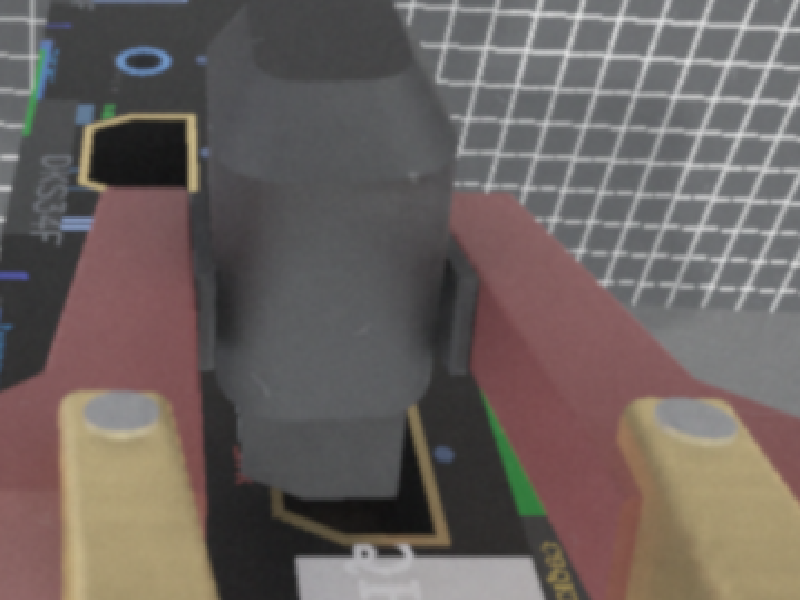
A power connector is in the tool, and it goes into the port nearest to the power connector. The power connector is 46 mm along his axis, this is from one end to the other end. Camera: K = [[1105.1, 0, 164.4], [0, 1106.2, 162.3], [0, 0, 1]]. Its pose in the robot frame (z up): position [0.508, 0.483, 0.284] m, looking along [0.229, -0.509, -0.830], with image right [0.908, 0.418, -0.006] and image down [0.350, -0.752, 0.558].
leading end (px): (309,421)
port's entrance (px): (347,456)
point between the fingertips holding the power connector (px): (305,231)
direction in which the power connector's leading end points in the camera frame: [0.04, 0.83, 0.56]
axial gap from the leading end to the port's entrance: 6.7 mm
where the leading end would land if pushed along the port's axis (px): (304,464)
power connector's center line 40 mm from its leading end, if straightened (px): (342,96)
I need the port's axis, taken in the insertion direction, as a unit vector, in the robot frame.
[0.42, -0.91, 0.00]
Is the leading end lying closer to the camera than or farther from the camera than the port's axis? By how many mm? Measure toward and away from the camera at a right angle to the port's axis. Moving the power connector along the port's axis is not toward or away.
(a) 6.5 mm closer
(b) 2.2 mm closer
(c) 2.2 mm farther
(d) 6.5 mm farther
b
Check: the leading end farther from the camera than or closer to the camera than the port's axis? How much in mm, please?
closer, 2.2 mm
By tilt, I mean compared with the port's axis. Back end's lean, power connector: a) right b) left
b
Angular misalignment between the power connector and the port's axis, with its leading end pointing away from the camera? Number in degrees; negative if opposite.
1
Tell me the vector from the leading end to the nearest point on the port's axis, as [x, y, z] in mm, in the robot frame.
[4.4, 2.0, -1.2]
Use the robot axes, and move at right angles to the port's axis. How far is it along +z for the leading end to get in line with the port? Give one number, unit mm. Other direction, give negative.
-1.2
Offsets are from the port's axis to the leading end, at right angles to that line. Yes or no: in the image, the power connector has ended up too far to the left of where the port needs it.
Yes
